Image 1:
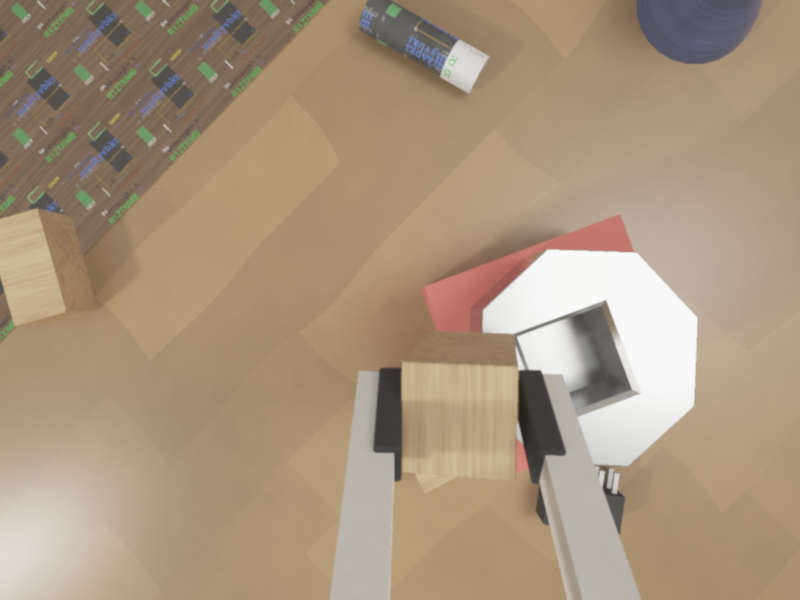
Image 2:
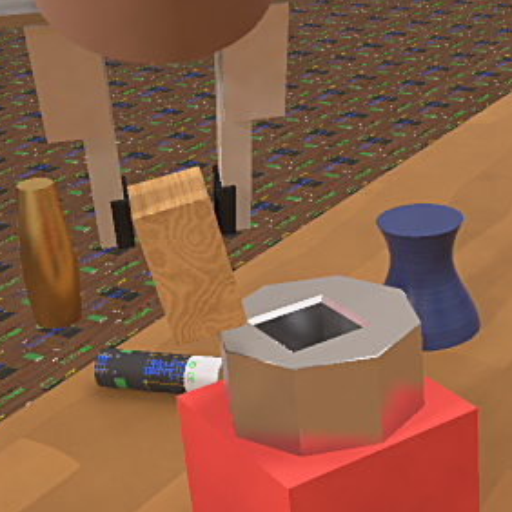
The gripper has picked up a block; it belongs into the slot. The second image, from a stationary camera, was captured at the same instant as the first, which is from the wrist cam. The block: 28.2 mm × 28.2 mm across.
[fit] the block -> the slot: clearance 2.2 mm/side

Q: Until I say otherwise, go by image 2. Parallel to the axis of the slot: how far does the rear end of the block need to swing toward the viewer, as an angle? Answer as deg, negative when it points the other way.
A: -6
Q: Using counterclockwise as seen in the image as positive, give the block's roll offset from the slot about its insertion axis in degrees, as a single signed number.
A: -21
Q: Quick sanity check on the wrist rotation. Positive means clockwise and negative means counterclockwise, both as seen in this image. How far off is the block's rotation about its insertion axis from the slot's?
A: 21°
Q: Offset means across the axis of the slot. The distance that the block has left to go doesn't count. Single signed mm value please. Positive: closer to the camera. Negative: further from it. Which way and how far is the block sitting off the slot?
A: 6.6
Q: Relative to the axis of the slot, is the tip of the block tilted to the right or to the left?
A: right
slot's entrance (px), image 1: (576, 363)
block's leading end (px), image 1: (471, 372)
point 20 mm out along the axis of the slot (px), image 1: (595, 371)
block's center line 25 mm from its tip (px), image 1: (466, 390)
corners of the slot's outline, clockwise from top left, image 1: (518, 337), (603, 306), (634, 390), (549, 421)
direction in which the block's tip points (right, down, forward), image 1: [0.19, -0.08, 0.98]
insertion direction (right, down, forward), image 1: [0.02, -0.01, 1.00]
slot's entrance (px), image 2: (308, 322)
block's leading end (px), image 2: (207, 317)
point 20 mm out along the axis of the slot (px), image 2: (304, 276)
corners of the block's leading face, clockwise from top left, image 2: (168, 310), (237, 289), (248, 324), (176, 346)
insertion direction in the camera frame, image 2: [0.03, 0.90, 0.44]
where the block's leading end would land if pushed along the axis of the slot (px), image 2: (210, 340)
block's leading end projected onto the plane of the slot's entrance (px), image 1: (467, 368)
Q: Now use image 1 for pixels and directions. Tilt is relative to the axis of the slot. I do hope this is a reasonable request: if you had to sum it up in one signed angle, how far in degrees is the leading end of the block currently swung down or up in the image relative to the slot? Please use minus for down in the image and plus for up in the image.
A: +4°
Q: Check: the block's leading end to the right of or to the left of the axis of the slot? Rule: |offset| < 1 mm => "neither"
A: left
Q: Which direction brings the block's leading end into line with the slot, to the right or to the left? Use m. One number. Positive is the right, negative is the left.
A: 0.0393
